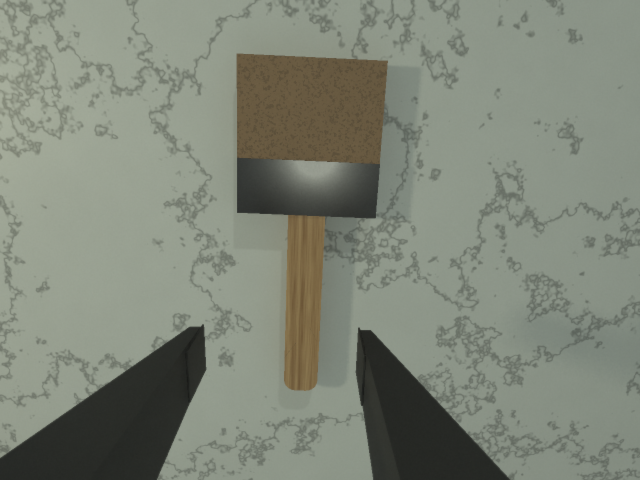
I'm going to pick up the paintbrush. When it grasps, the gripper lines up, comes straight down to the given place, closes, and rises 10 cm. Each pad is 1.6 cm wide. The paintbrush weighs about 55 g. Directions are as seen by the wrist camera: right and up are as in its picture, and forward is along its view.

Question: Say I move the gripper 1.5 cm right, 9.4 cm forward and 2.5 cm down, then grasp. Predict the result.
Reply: It's held firmly, and lifts cleanly.
